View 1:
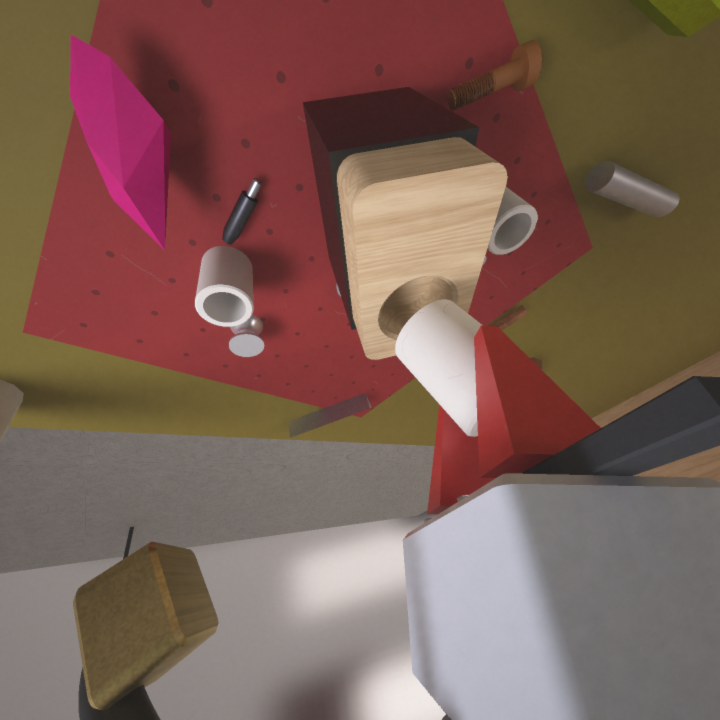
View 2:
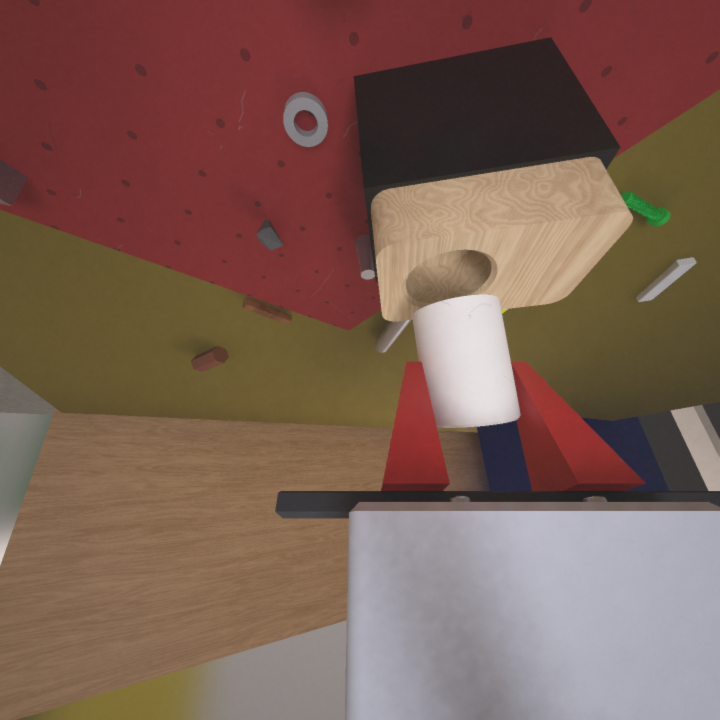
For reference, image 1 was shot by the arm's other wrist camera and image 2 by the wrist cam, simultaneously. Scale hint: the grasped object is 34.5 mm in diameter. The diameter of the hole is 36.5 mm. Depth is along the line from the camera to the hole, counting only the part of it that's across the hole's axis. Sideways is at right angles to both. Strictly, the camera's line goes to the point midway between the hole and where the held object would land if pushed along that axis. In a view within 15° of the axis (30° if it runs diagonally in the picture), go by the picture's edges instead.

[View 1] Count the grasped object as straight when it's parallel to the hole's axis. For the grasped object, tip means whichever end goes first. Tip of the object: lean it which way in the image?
Right
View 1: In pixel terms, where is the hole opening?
(418, 311)
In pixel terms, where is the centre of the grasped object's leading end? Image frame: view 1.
(426, 332)
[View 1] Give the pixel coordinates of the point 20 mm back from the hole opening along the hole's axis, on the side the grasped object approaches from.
(434, 341)
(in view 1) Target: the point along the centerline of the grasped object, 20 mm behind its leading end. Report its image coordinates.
(457, 361)
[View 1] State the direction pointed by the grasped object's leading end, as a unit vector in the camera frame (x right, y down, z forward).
[-0.49, -0.64, 0.58]
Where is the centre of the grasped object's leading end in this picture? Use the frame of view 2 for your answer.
(453, 309)
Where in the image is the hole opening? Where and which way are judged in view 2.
(448, 283)
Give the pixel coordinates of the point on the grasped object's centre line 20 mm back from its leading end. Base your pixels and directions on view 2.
(461, 357)
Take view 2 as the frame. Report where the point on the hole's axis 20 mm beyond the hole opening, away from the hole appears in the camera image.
(456, 323)
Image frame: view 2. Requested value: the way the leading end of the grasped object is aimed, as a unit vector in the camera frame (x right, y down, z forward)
[-0.12, -0.98, 0.12]
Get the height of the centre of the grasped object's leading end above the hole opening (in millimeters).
14.1
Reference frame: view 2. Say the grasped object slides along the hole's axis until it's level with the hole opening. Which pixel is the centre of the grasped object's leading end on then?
(448, 282)
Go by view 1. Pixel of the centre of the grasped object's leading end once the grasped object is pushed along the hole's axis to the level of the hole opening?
(416, 312)
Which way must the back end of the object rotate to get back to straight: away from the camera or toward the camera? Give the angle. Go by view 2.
Toward the camera, 16°
